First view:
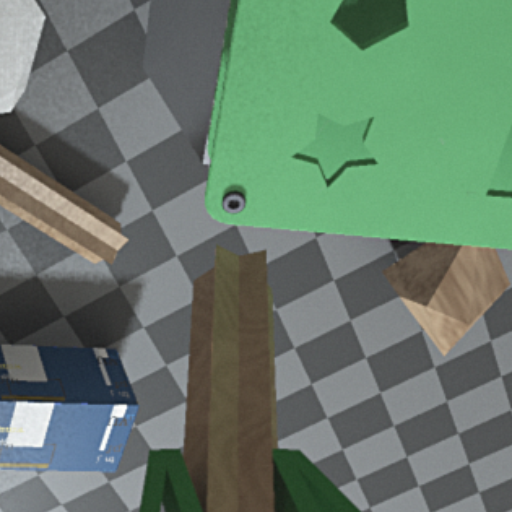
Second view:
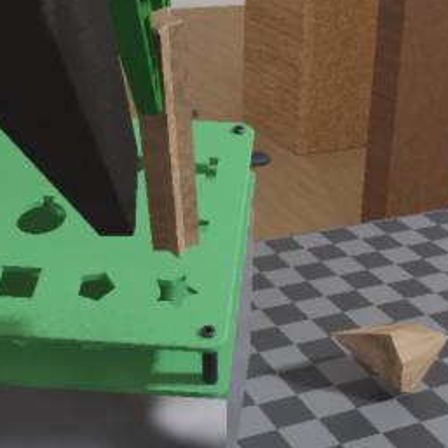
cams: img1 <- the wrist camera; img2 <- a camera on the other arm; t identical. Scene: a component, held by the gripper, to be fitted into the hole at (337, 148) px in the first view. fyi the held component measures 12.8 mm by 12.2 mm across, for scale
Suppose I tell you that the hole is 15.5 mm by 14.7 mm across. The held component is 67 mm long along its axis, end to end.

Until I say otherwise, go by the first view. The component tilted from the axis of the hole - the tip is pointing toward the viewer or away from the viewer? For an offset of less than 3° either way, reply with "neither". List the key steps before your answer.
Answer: If it were straight, the component would be seen about 34° from end-on
It's seen about 33° from end-on
Its rear end leans 34 - 33 = 1° toward the viewer, so its tip points away from the viewer
=> neither

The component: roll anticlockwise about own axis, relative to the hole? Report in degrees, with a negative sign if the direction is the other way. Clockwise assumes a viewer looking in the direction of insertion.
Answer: -1

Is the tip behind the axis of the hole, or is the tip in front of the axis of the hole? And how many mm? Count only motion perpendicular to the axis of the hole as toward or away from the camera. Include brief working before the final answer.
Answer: The first view: tip at [235, 272], hole at [337, 148]
The second view: tip at [175, 244], hole at [174, 290]
Let g be the gap along the axis, d the offset away from the first view's camera, and s the offset to the right in the first view
s ≈ -17.9 mm
In the first view it looks 16.5 mm out along the axis: 0.48 g + 0.88 d + 0.08 s = 16.5
In the second view it looks 12.5 mm out along the axis: 0.7 g + 0.03 d + 0.72 s = 12.5
Solving: g = 36.2 mm, d = 0.6 mm
=> Behind, 0.6 mm
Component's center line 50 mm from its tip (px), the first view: [232, 483]
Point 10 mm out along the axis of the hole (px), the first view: [341, 175]
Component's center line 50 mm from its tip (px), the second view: [161, 86]
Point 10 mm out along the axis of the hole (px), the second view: [172, 267]
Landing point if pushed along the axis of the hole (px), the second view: [182, 333]
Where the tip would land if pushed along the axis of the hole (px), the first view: [236, 164]

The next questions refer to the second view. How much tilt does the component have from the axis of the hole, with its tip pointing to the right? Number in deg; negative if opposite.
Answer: 0
